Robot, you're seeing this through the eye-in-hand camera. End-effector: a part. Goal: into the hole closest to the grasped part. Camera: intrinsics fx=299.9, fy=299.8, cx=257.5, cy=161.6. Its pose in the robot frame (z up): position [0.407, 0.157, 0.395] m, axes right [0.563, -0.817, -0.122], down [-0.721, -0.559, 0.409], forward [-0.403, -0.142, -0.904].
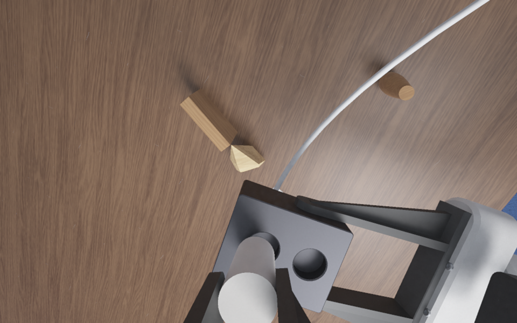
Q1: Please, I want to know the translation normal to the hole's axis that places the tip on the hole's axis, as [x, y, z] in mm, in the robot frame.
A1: [2.2, -2.8, -0.4]

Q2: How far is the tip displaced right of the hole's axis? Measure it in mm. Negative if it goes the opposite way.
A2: -3.5

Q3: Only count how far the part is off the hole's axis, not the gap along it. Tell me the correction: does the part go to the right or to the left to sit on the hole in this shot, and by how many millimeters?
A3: To the right, 3.5 millimeters

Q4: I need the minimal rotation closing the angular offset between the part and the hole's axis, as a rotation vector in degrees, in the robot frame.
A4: [6, -8, -1]

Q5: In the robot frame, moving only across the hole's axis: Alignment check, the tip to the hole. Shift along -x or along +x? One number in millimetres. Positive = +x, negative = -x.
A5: 2.2

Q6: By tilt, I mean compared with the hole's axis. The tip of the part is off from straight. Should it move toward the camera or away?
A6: toward

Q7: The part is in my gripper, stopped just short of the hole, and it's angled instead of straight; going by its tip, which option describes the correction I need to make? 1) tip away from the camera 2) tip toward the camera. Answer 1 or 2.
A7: 2

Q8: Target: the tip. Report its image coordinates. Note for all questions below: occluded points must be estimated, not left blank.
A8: (255, 251)

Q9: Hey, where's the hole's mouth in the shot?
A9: (262, 248)

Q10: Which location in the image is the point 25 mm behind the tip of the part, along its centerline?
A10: (253, 266)

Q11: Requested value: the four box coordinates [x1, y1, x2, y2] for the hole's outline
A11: [246, 232, 279, 264]

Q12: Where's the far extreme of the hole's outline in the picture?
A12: (261, 264)

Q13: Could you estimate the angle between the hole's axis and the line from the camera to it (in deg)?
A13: 25

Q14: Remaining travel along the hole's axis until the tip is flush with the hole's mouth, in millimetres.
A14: 3.0 mm

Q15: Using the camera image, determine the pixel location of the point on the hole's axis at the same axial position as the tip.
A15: (262, 251)

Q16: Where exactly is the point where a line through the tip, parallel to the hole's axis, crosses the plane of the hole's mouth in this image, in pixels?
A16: (256, 248)

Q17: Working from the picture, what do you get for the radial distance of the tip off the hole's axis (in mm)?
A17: 3.6
